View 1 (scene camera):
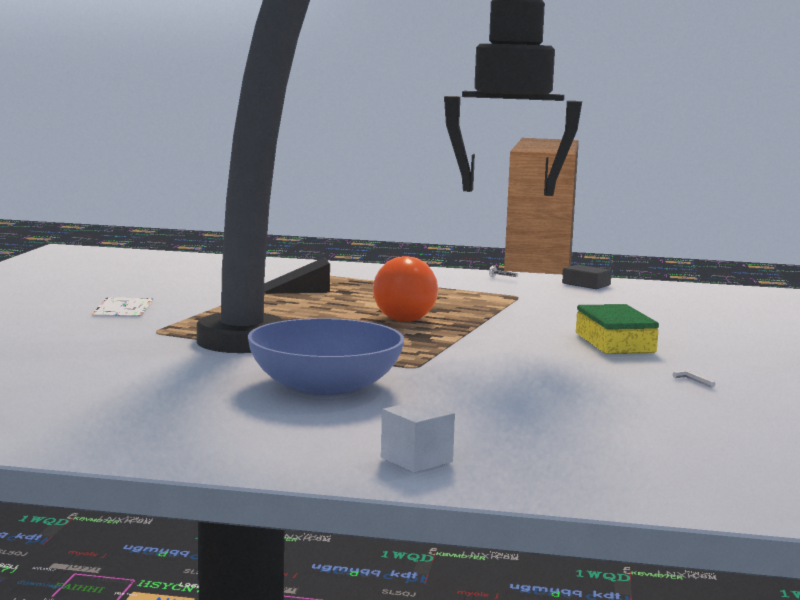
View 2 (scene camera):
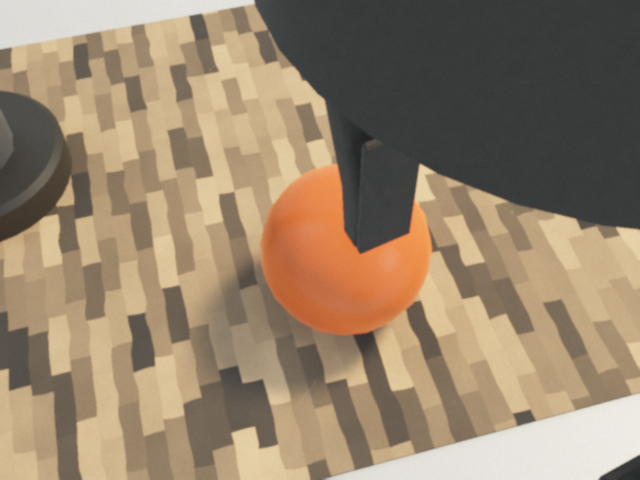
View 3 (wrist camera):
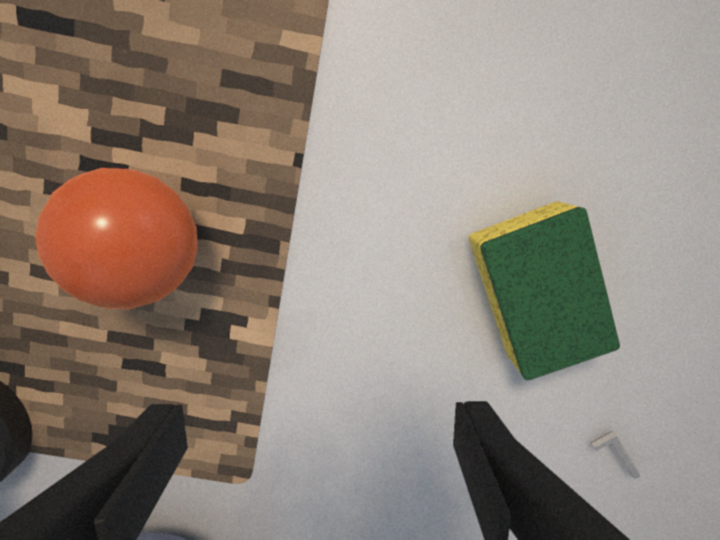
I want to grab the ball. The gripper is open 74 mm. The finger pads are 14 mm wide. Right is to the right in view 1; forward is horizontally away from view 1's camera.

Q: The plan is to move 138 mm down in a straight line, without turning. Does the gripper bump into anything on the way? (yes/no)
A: no
